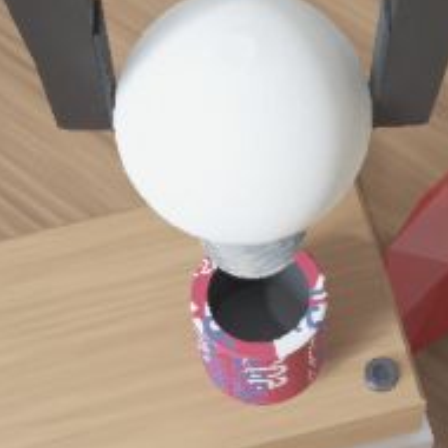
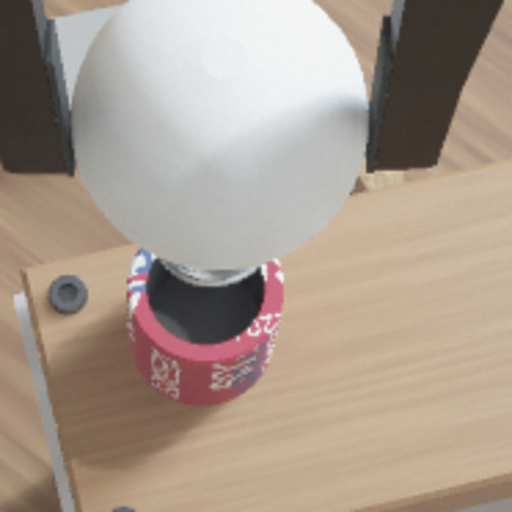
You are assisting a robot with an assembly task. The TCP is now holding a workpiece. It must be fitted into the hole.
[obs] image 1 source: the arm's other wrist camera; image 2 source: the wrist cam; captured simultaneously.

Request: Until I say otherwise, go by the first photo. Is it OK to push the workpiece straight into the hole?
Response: Yes. It's lined up and straight, so guide it straight in.
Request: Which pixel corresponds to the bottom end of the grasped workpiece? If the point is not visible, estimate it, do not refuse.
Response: (253, 231)
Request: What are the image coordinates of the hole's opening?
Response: (258, 294)
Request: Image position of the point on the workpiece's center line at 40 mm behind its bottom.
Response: (239, 76)
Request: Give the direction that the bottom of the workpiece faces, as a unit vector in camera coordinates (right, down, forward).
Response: [0.06, 0.38, 0.92]
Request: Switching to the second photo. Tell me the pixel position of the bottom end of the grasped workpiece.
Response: (210, 230)
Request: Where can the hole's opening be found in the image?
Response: (205, 288)
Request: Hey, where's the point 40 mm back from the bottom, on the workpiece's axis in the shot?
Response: (222, 82)
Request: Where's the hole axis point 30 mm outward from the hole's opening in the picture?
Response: (213, 201)
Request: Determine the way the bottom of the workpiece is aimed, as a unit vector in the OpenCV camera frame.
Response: [-0.02, 0.28, 0.96]
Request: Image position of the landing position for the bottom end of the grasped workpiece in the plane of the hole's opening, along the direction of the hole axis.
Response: (205, 289)
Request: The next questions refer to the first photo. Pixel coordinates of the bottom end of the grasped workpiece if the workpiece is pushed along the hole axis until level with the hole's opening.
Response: (258, 293)
